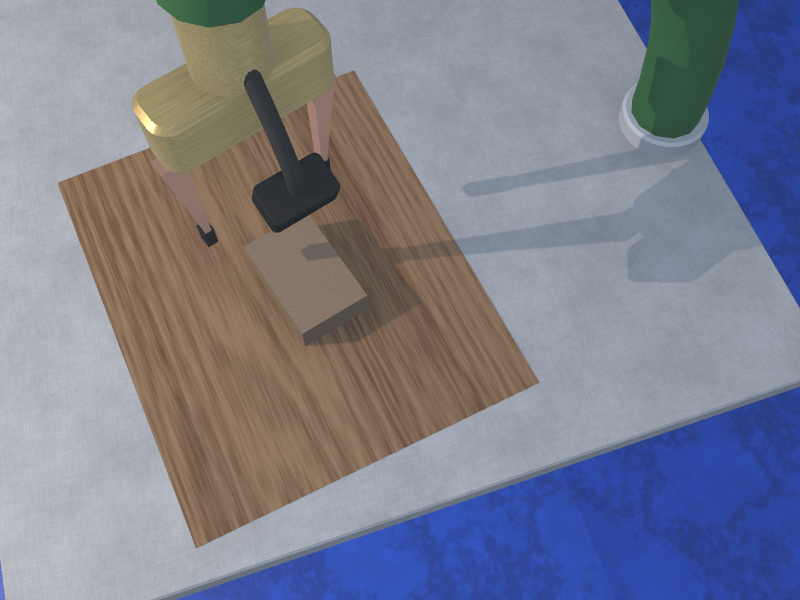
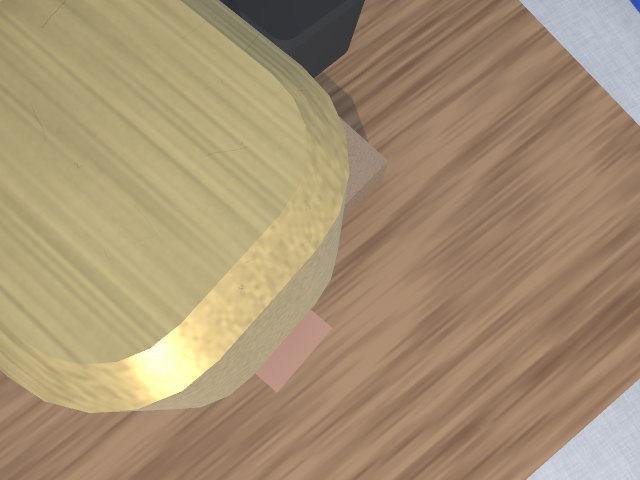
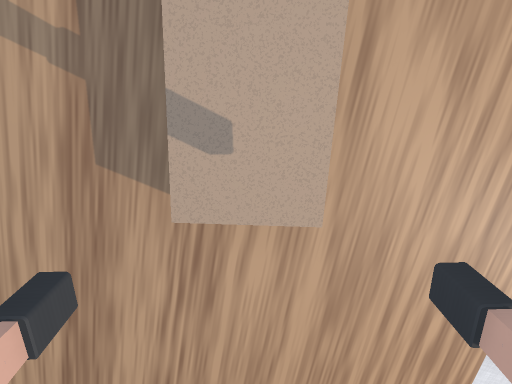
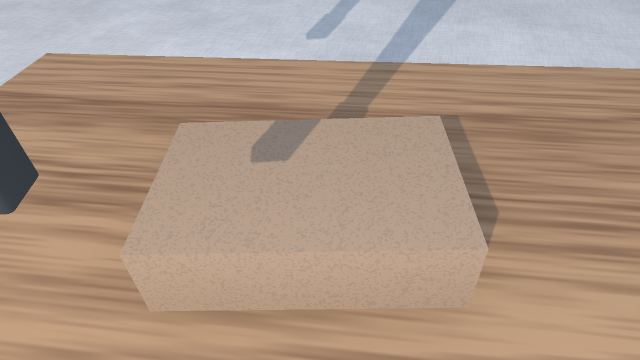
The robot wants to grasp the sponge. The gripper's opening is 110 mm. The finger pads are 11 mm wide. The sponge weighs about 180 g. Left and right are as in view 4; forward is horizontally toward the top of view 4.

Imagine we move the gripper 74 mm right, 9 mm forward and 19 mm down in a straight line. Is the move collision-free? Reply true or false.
true
